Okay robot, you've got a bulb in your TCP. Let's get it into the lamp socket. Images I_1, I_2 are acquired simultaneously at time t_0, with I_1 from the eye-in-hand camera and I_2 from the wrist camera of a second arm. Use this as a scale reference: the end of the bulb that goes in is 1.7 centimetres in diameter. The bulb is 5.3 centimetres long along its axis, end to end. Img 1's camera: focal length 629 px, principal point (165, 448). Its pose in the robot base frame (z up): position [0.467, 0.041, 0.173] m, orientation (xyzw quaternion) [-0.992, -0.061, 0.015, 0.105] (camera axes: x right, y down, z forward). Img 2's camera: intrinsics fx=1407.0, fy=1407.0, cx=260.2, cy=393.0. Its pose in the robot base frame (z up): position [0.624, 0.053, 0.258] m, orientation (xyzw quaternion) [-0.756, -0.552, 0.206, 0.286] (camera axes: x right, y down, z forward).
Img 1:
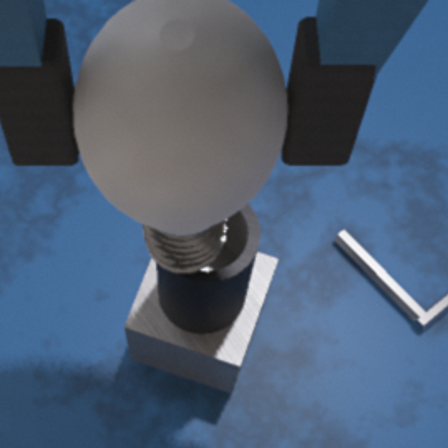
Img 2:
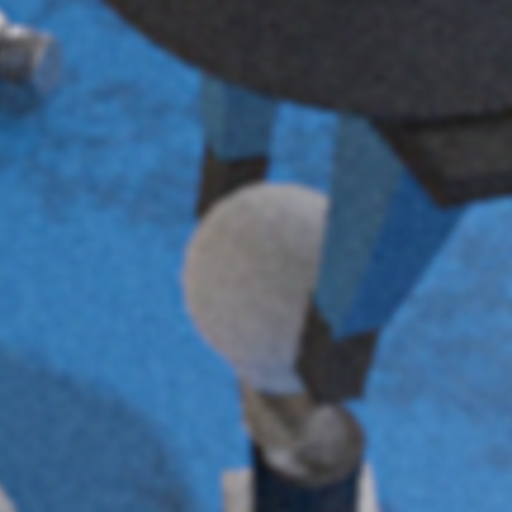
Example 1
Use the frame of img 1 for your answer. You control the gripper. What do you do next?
Tilt the bulb's upper end 3° farther from the camera, pivoting on its bottom. Move the bulb 4.7 mm right and 2.5 mm farther from the camera. Then push it straight in.

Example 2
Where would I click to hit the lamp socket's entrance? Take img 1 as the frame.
(207, 232)

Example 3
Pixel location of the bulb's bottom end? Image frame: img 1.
(184, 237)

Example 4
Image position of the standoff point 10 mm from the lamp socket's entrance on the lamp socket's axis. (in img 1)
(209, 205)

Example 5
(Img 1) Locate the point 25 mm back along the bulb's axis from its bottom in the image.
(181, 165)

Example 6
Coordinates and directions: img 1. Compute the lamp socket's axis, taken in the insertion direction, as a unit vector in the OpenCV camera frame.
[0.02, 0.21, 0.98]

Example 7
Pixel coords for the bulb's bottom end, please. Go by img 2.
(286, 418)

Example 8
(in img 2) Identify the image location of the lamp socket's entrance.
(307, 438)

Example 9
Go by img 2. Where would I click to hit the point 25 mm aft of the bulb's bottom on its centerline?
(280, 326)

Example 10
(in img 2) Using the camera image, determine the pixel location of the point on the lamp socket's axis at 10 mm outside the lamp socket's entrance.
(308, 404)

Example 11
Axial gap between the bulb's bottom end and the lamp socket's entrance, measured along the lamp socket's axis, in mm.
1.9 mm

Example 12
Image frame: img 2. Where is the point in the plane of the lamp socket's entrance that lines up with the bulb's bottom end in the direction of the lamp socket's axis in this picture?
(285, 424)

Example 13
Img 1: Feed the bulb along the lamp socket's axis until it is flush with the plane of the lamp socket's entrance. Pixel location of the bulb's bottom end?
(184, 242)

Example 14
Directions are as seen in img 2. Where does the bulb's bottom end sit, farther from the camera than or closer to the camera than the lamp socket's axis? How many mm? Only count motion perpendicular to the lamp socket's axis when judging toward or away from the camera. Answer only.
3.3 mm farther
